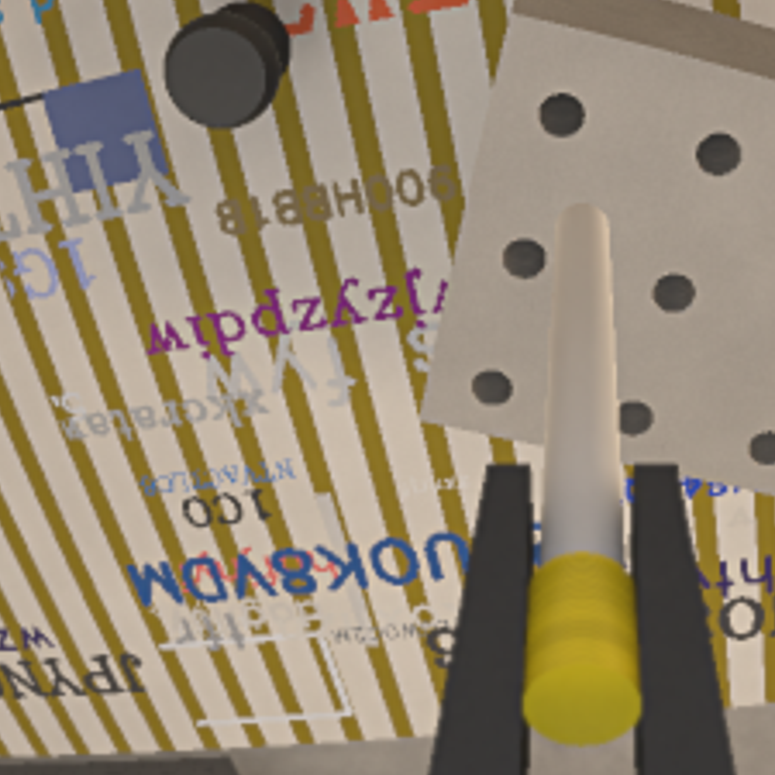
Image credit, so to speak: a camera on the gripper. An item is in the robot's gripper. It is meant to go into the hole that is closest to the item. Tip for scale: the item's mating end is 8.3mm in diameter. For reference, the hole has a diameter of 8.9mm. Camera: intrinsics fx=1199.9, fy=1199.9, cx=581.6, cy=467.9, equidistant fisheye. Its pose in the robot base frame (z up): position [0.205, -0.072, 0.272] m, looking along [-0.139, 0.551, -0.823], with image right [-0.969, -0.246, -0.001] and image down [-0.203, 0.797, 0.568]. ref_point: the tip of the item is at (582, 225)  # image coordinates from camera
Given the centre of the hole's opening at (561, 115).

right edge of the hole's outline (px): (584, 116)
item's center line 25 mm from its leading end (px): (582, 295)
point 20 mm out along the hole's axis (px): (559, 150)
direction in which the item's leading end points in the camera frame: [0.00, -0.56, 0.83]
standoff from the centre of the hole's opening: 49.1 mm
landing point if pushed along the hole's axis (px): (582, 126)

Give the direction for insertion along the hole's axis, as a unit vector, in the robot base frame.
[0.00, 0.00, -1.00]

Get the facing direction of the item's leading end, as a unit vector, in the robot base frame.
[0.00, 0.01, -1.00]

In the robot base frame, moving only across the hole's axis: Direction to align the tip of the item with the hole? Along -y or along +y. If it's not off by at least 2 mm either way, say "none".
none

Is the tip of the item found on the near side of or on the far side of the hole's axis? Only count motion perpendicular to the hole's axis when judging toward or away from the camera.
far side

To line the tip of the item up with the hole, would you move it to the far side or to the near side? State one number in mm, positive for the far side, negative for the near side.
-2.1
